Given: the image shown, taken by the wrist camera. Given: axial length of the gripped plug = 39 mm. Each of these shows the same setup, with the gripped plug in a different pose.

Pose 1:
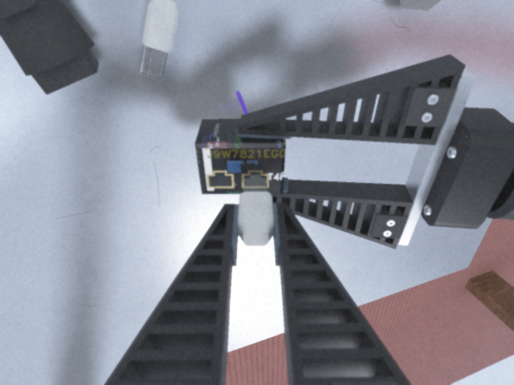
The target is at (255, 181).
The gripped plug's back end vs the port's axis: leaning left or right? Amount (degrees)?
0°
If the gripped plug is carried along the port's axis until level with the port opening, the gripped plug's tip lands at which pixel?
(255, 181)
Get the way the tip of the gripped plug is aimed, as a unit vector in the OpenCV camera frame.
[-0.01, -0.61, 0.79]

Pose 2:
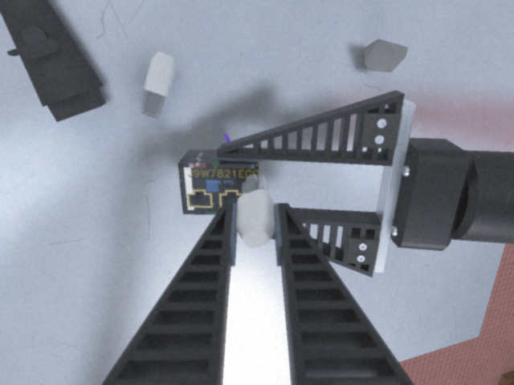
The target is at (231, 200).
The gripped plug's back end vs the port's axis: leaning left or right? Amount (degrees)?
5° right
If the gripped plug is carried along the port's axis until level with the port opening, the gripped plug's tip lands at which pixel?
(256, 176)
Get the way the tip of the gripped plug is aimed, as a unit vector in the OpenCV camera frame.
[-0.01, -0.61, 0.79]

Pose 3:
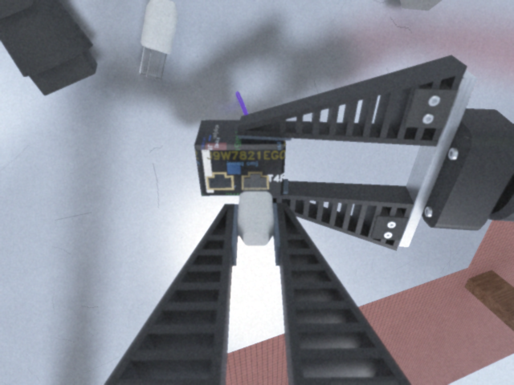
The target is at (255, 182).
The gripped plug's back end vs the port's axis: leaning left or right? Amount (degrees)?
0°
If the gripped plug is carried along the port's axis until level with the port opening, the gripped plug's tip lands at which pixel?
(255, 182)
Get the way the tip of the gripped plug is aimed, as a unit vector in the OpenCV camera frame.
[-0.01, -0.61, 0.79]

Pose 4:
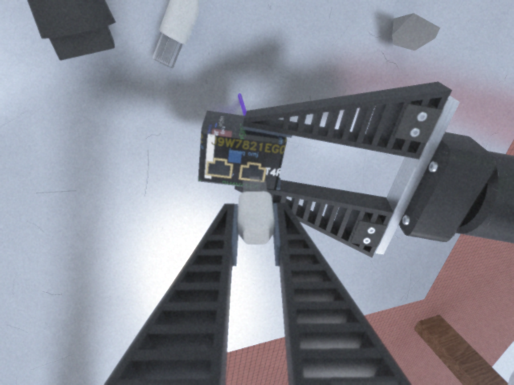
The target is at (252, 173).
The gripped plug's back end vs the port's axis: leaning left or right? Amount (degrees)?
0°
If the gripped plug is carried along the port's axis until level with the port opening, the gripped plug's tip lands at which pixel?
(254, 175)
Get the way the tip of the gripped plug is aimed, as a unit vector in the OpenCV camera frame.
[-0.02, -0.54, 0.84]

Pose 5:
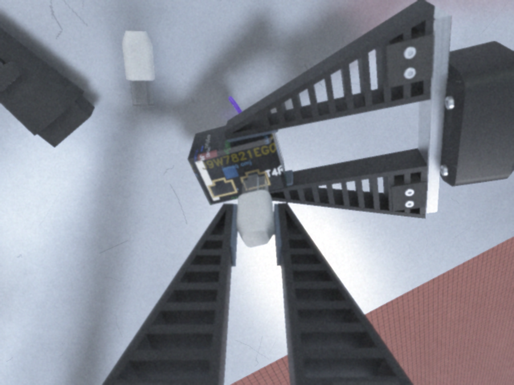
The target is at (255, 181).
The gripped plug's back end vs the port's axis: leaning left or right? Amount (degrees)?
0°
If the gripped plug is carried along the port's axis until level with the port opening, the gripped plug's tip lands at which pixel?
(255, 181)
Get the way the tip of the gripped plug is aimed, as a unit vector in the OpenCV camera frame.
[-0.01, -0.61, 0.79]

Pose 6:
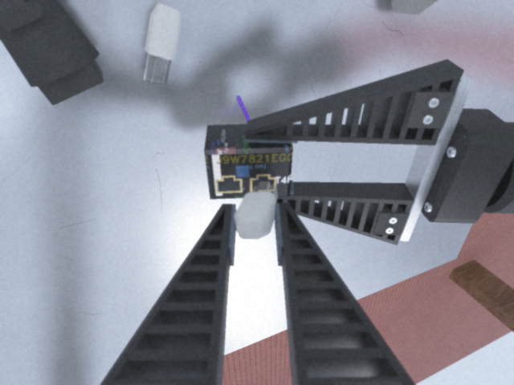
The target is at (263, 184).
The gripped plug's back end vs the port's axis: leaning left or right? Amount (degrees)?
13° left
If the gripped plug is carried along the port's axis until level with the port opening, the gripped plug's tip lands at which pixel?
(265, 185)
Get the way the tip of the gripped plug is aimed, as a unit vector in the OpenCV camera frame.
[0.20, -0.41, 0.89]

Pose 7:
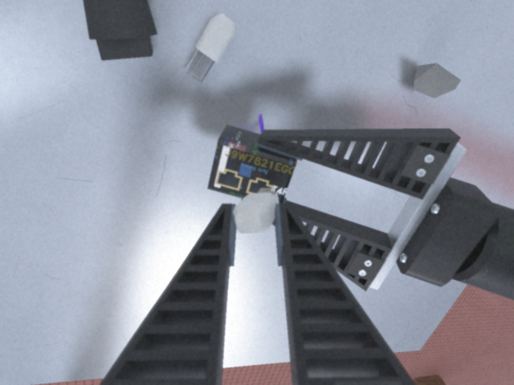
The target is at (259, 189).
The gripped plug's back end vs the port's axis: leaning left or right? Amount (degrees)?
10° left
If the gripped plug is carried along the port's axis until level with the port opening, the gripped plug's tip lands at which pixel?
(268, 186)
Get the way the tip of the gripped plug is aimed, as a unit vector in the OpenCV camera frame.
[0.23, -0.24, 0.94]
